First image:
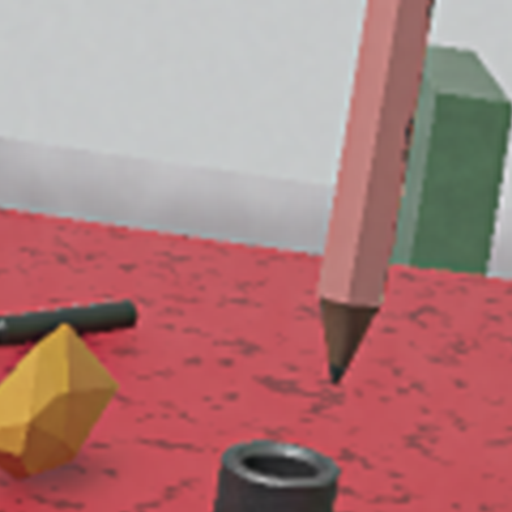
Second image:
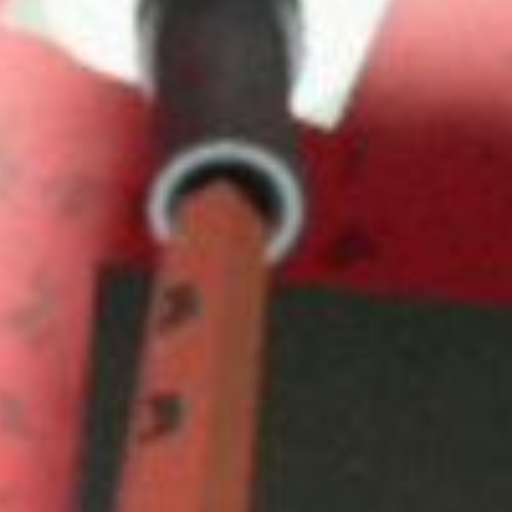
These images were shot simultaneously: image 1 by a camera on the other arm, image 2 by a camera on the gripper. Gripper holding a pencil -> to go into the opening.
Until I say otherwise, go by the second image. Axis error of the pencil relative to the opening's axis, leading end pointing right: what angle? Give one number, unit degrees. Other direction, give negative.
4
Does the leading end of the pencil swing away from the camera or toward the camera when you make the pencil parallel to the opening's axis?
toward
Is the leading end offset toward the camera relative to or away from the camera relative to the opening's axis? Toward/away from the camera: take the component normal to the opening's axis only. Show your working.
The second image: leading end at (223, 185), opening at (225, 210)
The first image: leading end at (334, 385), opening at (281, 460)
Let g be the gap along the axis, d the offset away from the second image's camera, and s the offset to the right in the second image
s ≈ -0.2 mm
In the second image it looks -2.2 mm out along the axis: 0.49 g + 0.87 d = -2.2
In the first image it looks 10.0 mm out along the axis: 0.94 g - 0.25 d - 0.24 s = 10.0
Solving: g = 8.6 mm, d = -7.4 mm
So: toward
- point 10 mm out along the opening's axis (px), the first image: (293, 382)
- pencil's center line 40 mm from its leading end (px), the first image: (391, 59)
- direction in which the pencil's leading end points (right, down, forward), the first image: [-0.17, 0.99, -0.03]
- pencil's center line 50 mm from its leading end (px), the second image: (184, 473)
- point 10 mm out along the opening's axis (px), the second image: (227, 265)
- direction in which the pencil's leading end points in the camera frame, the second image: [0.07, -0.36, 0.93]
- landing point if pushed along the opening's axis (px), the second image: (221, 139)
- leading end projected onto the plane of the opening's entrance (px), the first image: (324, 451)
